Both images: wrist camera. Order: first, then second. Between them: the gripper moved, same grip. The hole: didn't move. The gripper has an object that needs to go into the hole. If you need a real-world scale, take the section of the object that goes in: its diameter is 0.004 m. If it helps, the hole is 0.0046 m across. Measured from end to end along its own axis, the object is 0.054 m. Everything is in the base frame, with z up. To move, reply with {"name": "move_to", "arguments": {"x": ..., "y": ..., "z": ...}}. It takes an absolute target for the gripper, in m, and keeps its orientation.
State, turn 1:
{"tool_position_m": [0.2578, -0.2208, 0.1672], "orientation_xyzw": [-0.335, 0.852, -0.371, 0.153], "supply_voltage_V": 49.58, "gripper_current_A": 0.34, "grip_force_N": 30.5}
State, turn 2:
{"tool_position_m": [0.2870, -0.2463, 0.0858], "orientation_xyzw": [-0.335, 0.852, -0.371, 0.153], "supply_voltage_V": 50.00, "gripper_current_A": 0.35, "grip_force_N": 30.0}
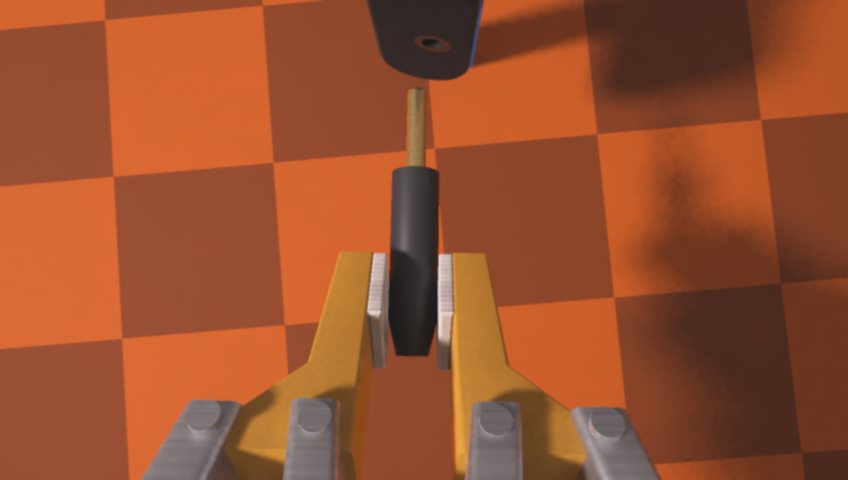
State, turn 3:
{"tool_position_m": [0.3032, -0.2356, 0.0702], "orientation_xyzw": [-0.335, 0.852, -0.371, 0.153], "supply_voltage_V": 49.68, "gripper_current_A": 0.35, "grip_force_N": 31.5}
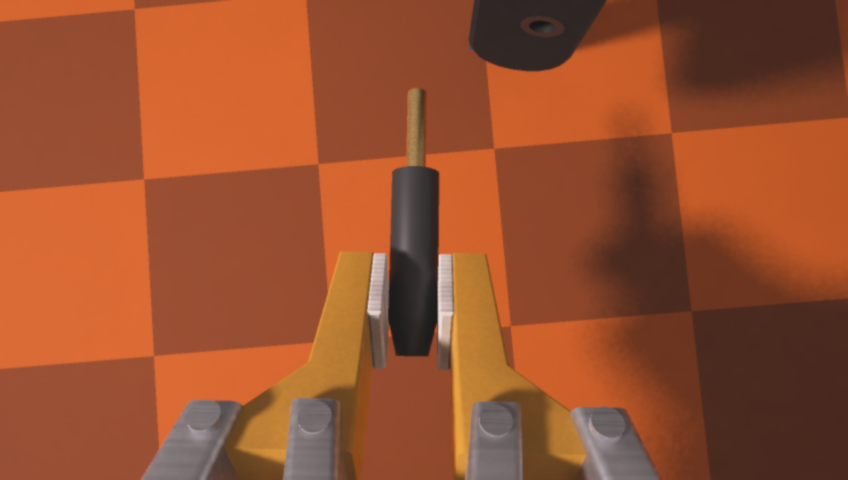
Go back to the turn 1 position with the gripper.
{"name": "move_to", "arguments": {"x": 0.2578, "y": -0.2208, "z": 0.1672}}

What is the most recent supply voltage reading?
49.68 V
